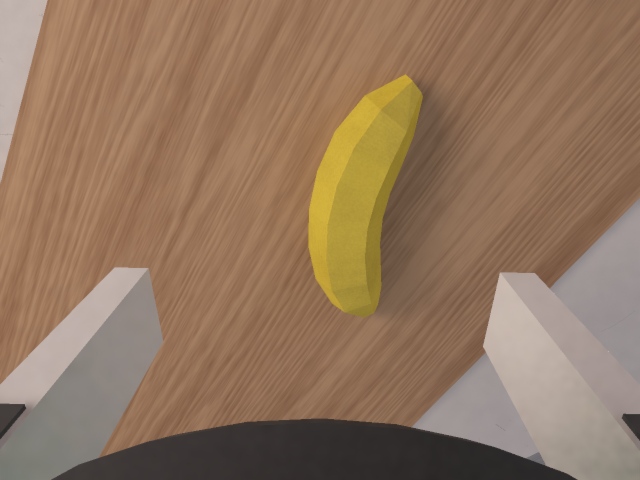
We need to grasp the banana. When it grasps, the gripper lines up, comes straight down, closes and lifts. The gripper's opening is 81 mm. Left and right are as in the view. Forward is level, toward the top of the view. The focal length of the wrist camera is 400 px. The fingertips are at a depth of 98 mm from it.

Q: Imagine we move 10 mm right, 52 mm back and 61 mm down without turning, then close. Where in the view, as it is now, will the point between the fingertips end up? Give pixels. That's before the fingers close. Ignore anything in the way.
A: (346, 324)

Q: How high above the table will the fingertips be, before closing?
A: 15 mm

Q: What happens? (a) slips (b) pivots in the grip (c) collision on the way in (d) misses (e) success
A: a
